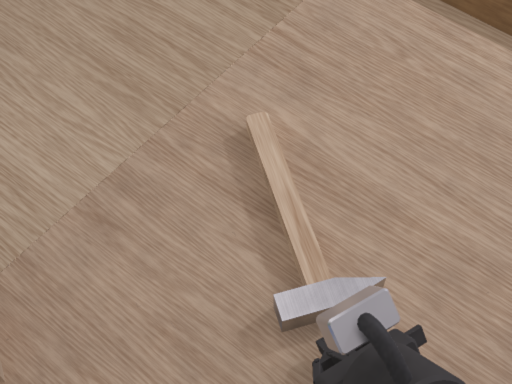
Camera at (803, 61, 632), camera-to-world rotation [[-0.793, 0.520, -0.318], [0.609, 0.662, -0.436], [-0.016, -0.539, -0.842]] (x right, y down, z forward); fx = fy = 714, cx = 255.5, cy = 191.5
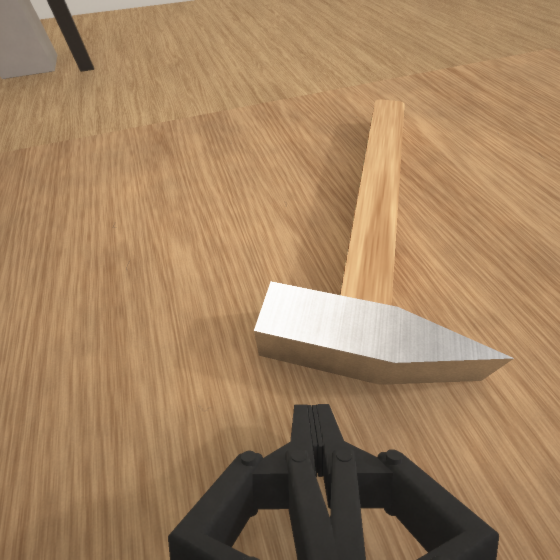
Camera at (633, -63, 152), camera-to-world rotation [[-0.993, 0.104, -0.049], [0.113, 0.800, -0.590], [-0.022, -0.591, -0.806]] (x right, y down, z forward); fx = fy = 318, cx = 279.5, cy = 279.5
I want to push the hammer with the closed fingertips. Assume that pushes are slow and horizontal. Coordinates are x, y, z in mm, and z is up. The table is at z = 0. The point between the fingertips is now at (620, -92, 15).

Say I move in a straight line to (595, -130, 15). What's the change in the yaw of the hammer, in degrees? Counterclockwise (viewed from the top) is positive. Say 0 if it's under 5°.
0
